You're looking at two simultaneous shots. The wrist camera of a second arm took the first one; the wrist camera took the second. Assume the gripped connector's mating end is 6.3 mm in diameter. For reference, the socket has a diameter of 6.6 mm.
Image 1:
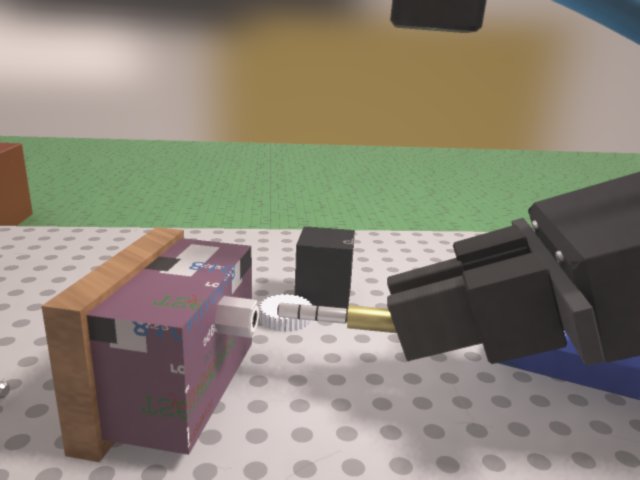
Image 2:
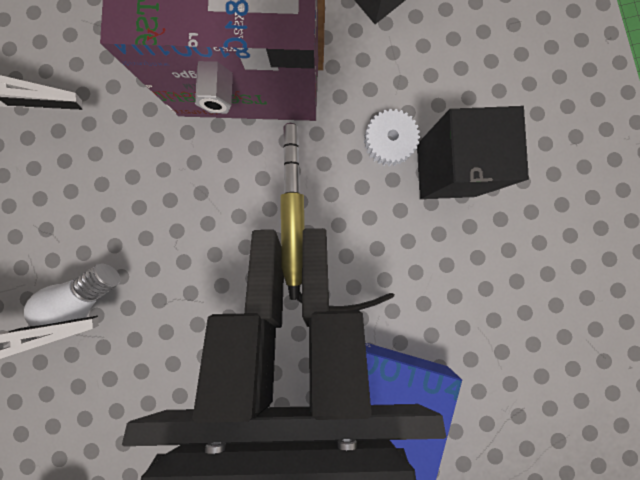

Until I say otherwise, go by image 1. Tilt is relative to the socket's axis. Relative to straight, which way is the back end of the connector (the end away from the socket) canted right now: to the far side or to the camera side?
Far side

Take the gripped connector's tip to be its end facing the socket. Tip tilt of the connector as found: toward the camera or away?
As found, the tip is tilted 3° toward the camera.

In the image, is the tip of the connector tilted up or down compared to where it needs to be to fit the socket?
down

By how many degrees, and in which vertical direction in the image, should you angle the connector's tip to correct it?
2° up

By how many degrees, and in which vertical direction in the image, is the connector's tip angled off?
2° down

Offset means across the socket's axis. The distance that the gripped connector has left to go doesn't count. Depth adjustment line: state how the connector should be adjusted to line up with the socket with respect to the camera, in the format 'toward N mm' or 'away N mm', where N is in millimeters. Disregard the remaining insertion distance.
toward 30.2 mm

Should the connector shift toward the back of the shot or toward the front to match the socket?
Toward the front

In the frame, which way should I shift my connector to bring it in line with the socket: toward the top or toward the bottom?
bottom

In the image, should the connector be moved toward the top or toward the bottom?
Bottom
